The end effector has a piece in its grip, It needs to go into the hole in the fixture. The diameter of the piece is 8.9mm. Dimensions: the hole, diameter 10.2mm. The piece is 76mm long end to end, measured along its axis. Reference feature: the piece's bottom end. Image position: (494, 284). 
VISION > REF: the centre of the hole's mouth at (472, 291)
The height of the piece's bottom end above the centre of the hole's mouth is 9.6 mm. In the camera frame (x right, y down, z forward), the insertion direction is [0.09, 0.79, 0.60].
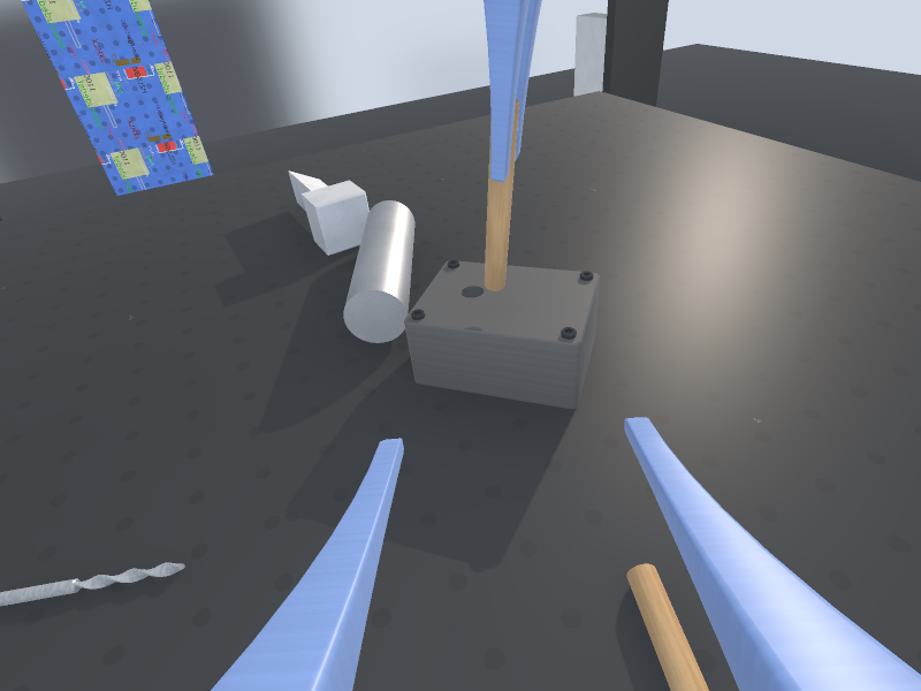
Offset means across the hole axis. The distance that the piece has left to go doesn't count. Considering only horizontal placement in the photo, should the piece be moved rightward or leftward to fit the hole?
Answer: It should be moved leftward.
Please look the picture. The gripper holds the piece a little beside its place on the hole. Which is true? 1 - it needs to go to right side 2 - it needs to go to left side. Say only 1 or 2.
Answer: 2
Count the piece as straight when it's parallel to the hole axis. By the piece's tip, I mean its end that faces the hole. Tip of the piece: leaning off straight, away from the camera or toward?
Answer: Away
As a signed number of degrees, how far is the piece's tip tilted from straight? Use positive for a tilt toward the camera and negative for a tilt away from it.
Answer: -10°
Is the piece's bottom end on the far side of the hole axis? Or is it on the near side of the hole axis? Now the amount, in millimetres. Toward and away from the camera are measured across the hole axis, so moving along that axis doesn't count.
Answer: Near side, 11.1 mm
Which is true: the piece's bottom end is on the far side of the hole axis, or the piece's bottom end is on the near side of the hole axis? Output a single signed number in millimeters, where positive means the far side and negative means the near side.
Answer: -11.1
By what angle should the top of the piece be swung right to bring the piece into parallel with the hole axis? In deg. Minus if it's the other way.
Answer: -5
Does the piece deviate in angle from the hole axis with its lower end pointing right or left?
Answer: Left
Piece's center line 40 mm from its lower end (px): (499, 200)
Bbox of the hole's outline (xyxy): [461, 285, 483, 297]
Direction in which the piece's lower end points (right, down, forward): [0.00, 0.68, 0.73]
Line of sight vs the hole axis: 59°
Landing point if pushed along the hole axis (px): (495, 303)
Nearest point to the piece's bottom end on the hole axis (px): (470, 273)
